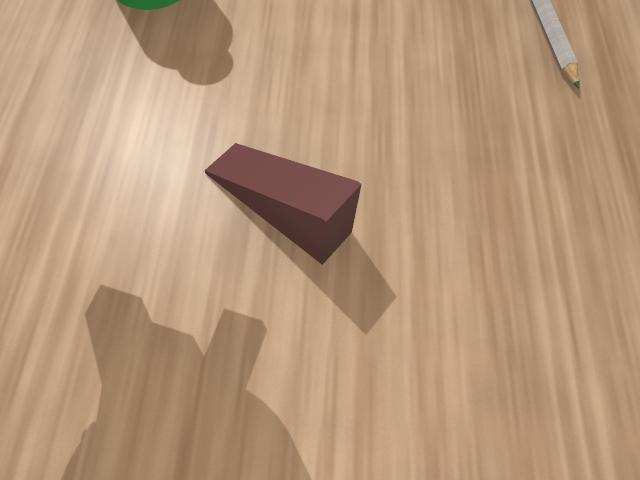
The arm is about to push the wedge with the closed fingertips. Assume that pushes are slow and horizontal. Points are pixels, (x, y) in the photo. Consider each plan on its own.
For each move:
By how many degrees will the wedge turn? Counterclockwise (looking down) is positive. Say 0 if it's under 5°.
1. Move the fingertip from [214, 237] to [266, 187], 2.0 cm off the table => -26
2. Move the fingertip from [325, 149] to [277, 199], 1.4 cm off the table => 21
